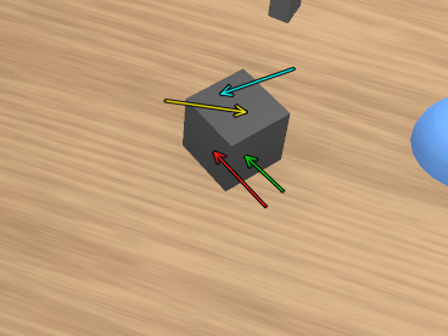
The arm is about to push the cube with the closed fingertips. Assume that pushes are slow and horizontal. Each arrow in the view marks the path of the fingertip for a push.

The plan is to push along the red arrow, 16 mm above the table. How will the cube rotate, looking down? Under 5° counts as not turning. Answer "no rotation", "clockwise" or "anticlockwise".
clockwise
